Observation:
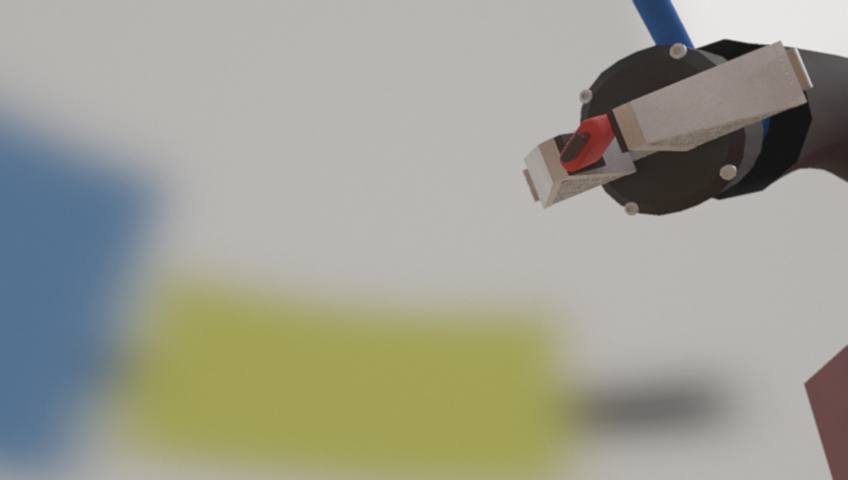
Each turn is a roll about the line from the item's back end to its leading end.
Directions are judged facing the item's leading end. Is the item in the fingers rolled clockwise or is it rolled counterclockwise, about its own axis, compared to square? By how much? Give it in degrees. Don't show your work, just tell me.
Counterclockwise, 31°
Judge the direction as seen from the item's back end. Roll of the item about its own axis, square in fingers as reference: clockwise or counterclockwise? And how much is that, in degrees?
Clockwise, 31°
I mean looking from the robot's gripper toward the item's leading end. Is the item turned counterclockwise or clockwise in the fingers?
Clockwise
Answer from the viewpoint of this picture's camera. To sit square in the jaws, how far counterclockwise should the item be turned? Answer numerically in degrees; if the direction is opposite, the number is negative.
-31
